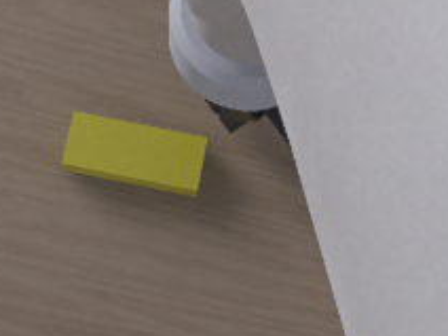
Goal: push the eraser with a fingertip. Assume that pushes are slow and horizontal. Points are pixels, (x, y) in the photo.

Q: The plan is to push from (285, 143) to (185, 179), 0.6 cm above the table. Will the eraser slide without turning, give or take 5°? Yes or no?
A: No
